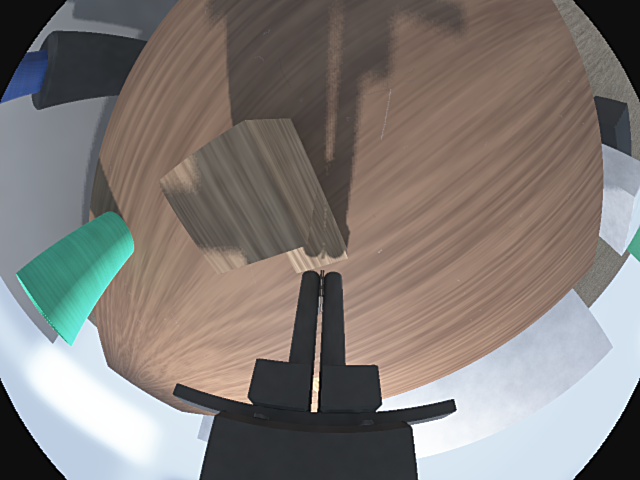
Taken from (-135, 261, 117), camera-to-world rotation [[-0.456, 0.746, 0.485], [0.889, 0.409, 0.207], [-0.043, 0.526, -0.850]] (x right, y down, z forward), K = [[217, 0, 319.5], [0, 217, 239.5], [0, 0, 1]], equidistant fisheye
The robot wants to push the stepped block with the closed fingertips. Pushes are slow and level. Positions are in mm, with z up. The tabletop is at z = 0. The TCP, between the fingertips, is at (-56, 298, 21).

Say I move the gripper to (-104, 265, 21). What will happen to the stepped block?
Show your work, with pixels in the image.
The push goes from (321, 279) to (307, 183).
In the image, it goes mostly up.
The center of mass is at (268, 190). Projected to the push's height, it's at (272, 185).
The push's line passes right of the center of mass.
Pushing up, right of the center of mass, turns it counterclockwise.
Answer: It slides, and turns counterclockwise by about 15° (seen from above).
